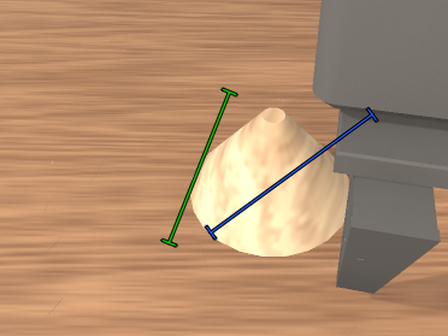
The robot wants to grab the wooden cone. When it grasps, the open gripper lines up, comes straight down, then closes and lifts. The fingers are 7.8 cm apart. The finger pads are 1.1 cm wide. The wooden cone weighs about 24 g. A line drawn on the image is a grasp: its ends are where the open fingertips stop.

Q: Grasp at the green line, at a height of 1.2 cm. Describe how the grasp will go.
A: A finger catches its edge, and pushes it aside.
